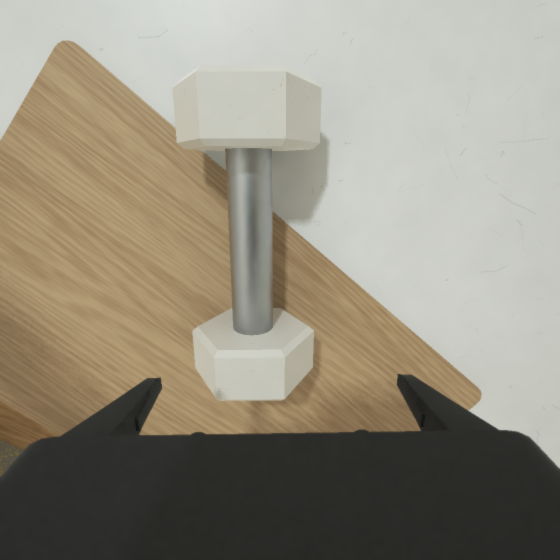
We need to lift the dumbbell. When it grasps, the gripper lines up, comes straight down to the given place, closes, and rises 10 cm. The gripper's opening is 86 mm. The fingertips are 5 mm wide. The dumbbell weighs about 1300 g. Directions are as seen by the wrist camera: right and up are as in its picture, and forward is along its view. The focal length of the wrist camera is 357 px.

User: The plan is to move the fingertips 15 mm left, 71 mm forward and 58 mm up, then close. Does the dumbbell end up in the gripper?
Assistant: Yes

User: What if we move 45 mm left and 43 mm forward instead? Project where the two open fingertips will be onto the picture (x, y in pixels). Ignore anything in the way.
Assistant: (98, 357) and (276, 354)

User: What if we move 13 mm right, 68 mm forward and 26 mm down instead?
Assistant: (225, 393) and (379, 391)

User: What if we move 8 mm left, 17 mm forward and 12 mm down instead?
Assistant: (156, 399) and (364, 396)

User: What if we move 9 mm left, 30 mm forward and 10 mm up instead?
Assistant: (163, 341) and (354, 338)

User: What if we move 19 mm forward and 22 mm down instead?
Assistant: (176, 421) and (381, 418)

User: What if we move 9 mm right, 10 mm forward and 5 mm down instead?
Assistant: (193, 387) and (411, 384)

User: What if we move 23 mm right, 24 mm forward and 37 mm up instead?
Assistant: (233, 280) and (431, 278)
